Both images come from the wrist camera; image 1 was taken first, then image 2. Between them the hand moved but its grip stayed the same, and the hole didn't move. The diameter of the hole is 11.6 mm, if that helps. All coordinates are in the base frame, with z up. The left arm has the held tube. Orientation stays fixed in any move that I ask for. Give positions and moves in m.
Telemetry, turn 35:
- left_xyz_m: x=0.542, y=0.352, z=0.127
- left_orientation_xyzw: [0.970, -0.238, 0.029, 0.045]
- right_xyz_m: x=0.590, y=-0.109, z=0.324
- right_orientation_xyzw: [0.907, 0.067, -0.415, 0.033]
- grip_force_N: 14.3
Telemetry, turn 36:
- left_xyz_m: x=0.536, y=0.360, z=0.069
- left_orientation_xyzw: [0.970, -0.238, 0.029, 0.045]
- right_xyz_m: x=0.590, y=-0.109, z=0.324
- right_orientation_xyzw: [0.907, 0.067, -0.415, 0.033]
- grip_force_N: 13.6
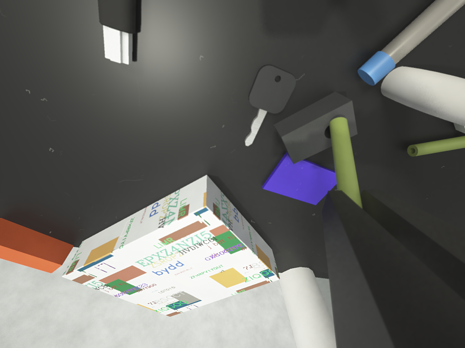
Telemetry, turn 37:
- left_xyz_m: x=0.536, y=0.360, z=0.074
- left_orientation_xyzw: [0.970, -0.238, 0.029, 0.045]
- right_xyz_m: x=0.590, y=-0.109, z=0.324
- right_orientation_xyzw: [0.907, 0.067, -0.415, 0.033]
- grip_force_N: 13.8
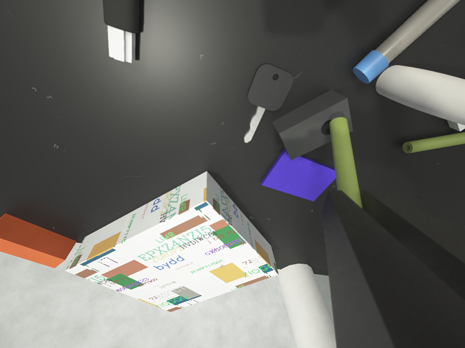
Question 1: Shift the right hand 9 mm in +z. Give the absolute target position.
x=0.590, y=-0.109, z=0.333

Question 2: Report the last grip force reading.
13.8 N

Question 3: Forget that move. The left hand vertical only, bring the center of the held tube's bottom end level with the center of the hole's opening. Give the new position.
x=0.536, y=0.360, z=0.066
